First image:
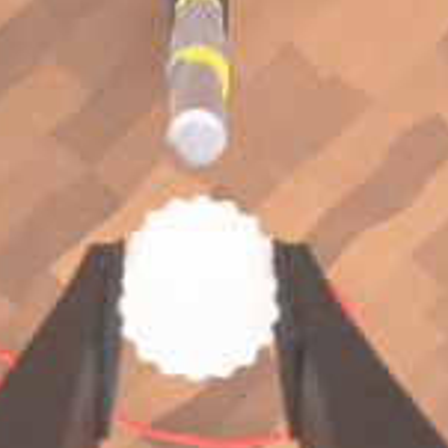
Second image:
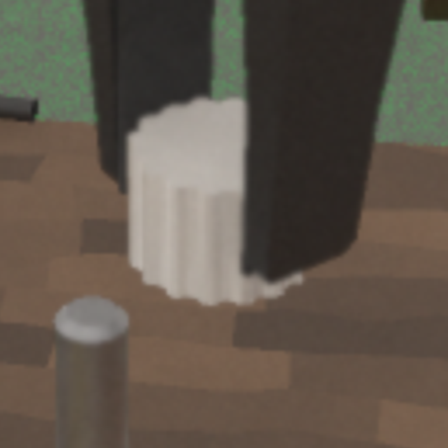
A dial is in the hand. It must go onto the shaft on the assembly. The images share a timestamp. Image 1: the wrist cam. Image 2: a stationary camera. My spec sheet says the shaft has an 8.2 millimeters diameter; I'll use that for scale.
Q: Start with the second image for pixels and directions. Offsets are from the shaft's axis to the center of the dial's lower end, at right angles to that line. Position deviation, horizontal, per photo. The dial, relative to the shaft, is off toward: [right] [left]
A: Right
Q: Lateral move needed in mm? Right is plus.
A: -14.5 mm
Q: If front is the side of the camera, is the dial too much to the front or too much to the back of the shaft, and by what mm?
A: Too much to the back, 12.1 mm.
